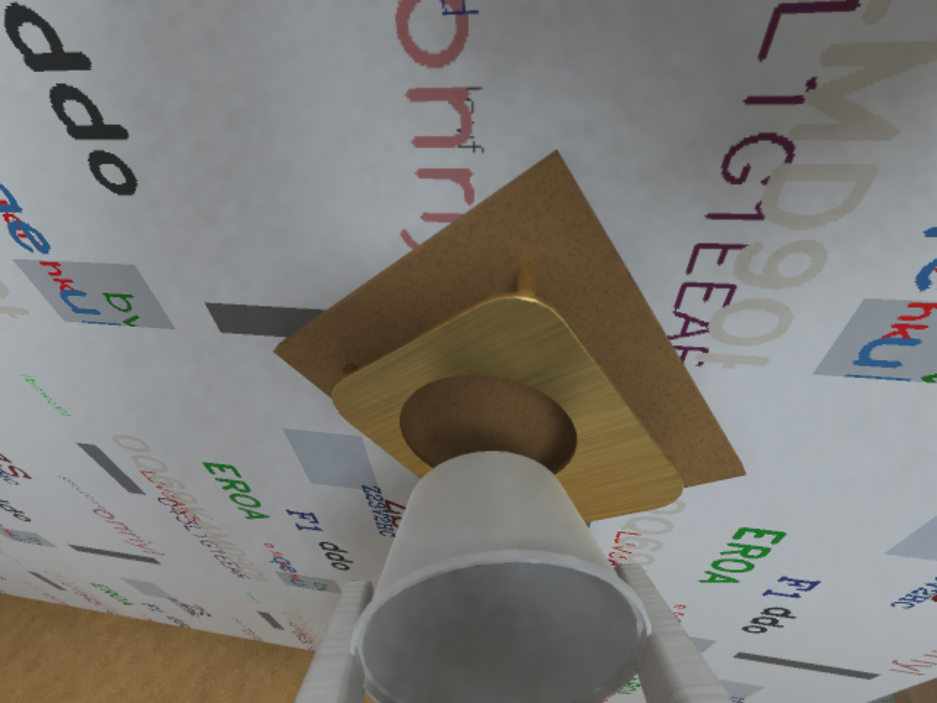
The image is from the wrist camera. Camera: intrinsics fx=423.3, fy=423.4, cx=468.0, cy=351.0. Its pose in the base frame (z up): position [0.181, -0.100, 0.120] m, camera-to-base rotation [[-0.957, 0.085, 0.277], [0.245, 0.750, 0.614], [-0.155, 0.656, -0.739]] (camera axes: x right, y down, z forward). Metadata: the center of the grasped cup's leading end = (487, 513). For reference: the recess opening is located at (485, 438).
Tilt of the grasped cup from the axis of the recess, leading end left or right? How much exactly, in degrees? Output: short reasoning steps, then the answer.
Leading end at (487, 513)
30 mm back along its center line: (496, 607)
If it were straight, that would be at (473, 619)
The difference has a component of 20.7 px right
At about 3.87 px/mm, that's 20.7 / 3.87 = 5.3 mm
Its back end leans asin(5.3 / 30) = 10° that way, so its leading end points left
Answer: Left, 10°
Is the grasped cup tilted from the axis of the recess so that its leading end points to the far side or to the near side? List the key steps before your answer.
If it were straight, the grasped cup would be seen about 63° from end-on
It's seen about 48° from end-on
Its back end leans 63 - 48 = 15° to the near side, so its leading end points to the far side
Answer: Far side
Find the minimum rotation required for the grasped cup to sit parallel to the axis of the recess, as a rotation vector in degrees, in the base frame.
[-11, 14, 0]
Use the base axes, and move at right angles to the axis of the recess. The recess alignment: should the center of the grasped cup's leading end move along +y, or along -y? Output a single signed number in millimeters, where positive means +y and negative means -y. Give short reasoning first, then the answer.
Move right ≈ -4.0 mm, along [-0.96, 0.30, 0.00]
Move to the far side ≈ -5.2 mm, along [0.30, 0.96, 0.00]
y: -4.0 × 0.3 + -5.2 × 0.96 = -6.2 mm
Answer: -6.2
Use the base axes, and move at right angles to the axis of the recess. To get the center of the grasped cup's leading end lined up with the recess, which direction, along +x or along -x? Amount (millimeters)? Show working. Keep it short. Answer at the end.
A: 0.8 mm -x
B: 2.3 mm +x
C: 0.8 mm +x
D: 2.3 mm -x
Move right ≈ -4.0 mm, along [-0.96, 0.30, 0.00]
Move to the far side ≈ -5.2 mm, along [0.30, 0.96, 0.00]
x: -4.0 × -0.96 + -5.2 × 0.3 = 2.3 mm
Answer: B
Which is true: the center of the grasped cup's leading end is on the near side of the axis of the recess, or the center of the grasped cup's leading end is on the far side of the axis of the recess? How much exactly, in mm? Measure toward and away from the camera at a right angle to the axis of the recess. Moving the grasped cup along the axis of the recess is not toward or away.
Far side, 5.2 mm
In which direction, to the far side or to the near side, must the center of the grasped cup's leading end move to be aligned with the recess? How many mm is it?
Near side, 5.2 mm
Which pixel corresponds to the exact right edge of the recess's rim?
(574, 452)
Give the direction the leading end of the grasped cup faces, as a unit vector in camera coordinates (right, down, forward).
[-0.04, -0.45, 0.89]
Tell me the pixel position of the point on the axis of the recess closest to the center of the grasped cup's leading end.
(475, 503)
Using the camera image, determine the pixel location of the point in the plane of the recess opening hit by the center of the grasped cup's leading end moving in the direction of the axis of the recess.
(495, 448)
